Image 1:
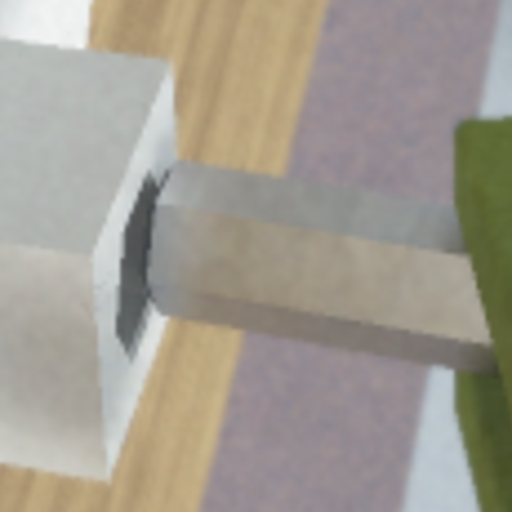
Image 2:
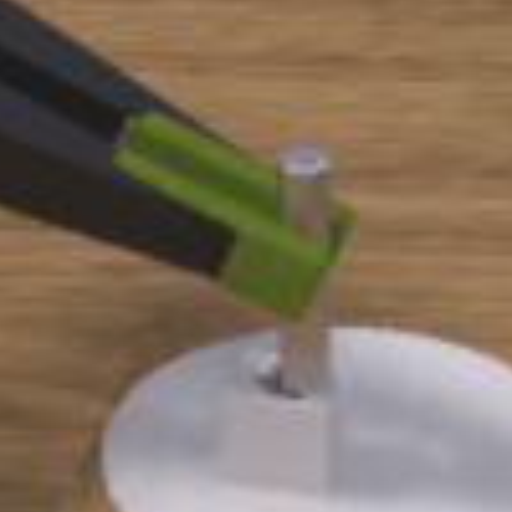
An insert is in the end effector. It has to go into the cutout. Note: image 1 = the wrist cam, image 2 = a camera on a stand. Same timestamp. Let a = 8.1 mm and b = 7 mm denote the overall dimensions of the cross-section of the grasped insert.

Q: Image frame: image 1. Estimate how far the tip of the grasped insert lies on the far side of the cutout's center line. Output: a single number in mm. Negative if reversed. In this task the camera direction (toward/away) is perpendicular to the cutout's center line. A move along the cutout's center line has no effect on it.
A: 2.3

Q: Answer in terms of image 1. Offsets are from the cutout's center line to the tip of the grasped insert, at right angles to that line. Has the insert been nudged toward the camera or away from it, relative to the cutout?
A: Away from it

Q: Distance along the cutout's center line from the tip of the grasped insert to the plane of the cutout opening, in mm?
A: 0.3 mm

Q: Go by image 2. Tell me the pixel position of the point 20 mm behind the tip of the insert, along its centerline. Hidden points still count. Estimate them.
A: (303, 267)

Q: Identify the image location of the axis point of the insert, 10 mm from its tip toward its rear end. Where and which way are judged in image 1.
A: (342, 267)

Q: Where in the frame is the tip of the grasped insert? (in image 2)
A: (304, 383)

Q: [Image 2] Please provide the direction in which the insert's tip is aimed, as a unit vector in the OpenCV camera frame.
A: [-0.01, 0.89, 0.45]

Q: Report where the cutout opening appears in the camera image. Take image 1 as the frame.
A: (140, 265)

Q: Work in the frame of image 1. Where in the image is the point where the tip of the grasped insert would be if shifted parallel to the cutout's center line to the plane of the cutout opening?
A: (154, 234)

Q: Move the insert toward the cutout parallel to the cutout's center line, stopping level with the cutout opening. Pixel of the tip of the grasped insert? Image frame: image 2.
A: (304, 385)

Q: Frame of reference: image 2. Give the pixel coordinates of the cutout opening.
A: (286, 381)

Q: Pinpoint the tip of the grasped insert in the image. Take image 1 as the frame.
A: (159, 235)

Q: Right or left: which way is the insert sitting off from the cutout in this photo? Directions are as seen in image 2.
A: right
